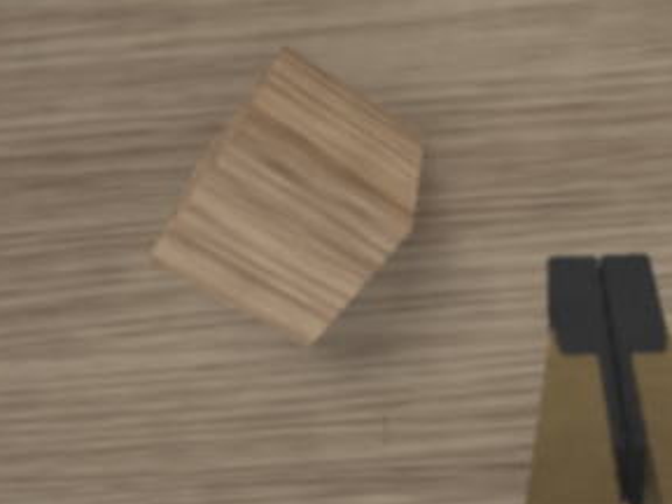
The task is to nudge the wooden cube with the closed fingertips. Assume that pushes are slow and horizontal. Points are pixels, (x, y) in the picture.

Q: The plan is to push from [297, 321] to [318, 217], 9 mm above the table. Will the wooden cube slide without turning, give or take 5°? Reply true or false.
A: false
